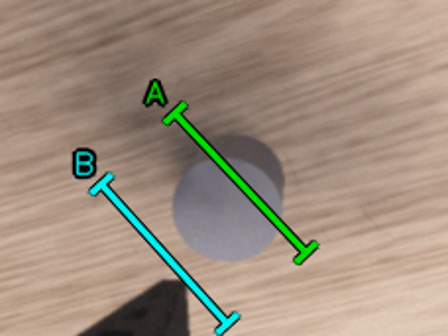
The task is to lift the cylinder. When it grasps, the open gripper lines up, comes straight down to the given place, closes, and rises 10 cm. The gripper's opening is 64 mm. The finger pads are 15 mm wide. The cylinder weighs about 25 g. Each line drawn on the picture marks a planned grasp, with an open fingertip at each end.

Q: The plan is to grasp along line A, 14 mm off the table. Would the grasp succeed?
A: Yes
